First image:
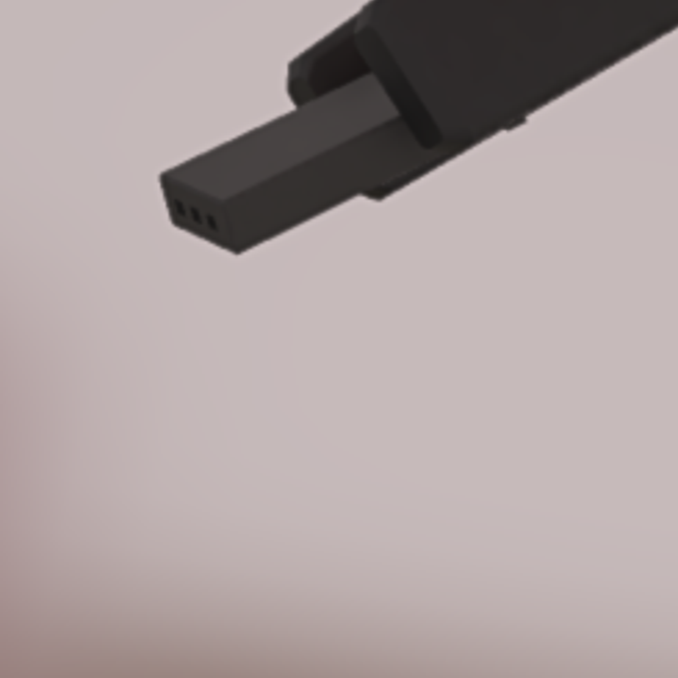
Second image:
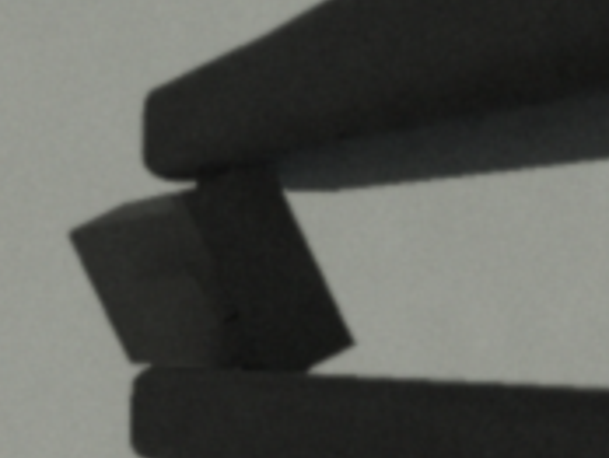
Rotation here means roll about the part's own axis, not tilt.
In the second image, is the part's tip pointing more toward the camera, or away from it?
Away

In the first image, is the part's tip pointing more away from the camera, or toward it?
Toward

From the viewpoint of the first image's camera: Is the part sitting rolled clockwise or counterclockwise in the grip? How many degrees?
29 deg clockwise

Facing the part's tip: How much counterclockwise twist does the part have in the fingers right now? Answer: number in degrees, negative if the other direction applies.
-29

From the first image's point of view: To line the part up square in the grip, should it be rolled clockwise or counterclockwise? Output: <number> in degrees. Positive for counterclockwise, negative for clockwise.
29

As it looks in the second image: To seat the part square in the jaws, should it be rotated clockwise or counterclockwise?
Clockwise
